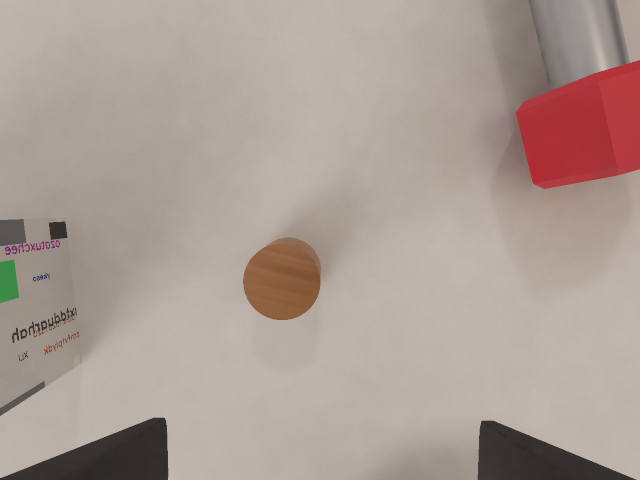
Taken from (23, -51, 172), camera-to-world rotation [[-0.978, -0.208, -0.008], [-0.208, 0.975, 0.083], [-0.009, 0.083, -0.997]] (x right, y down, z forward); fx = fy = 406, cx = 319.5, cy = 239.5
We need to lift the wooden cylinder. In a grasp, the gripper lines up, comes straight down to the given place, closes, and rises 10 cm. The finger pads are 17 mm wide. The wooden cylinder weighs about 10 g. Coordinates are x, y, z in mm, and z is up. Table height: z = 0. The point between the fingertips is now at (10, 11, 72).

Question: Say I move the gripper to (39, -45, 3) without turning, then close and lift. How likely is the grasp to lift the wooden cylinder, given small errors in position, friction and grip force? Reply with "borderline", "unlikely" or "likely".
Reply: borderline

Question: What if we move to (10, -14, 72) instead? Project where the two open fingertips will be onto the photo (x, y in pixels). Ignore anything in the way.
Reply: (185, 358) and (502, 360)

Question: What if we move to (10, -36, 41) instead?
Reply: (230, 259) and (476, 260)

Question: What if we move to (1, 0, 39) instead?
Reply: (239, 366) and (476, 368)
